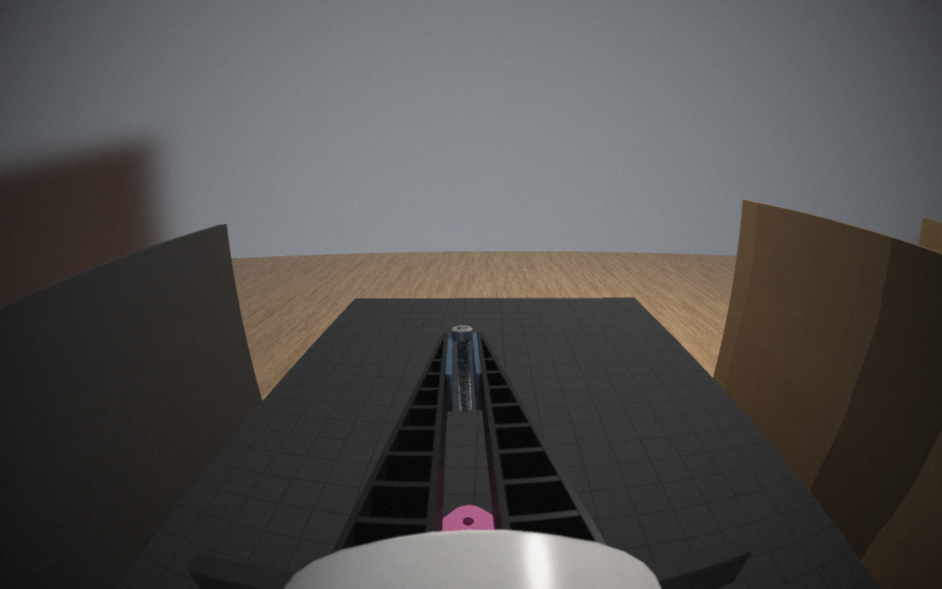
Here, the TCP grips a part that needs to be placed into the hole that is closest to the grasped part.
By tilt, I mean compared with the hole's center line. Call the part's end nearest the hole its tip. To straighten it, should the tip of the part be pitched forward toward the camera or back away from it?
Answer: The tip should be pitched back away from the camera.
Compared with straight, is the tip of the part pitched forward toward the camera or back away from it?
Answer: The tip is pitched forward toward the camera.
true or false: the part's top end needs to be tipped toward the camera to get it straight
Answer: true
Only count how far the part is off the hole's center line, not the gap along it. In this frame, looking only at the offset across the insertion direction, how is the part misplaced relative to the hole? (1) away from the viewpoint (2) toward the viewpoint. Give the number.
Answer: 2
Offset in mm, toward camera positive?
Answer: 2 mm
